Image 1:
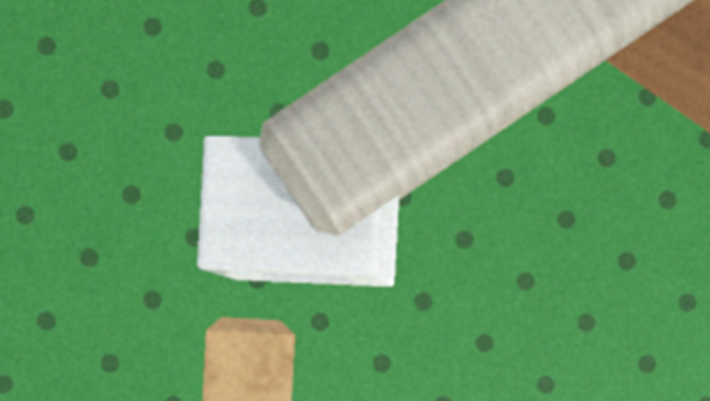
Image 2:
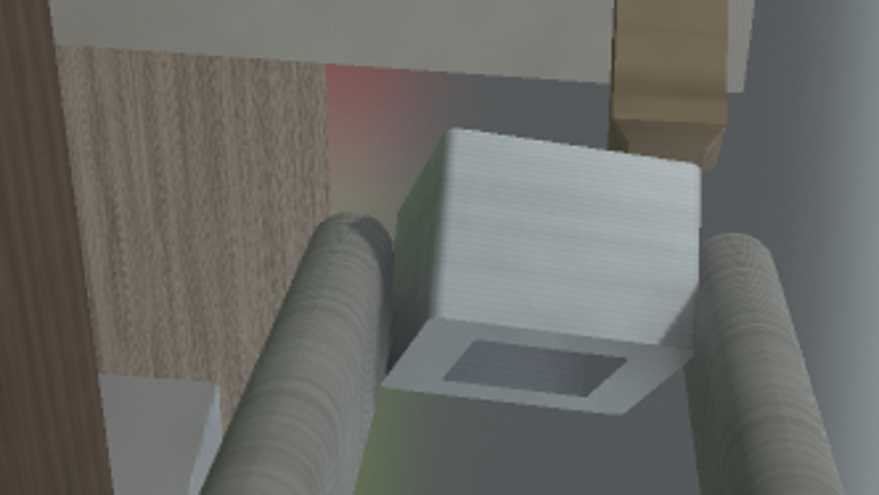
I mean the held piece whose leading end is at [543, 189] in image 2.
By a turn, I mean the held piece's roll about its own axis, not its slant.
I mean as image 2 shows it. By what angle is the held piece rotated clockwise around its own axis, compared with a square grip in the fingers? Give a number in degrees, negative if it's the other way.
+14
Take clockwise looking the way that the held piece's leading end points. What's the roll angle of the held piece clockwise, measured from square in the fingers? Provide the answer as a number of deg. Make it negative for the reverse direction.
+14
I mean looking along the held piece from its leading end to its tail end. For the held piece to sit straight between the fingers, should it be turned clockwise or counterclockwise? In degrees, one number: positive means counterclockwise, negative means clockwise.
-14
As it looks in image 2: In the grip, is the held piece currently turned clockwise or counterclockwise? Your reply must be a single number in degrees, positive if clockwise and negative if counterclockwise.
+14
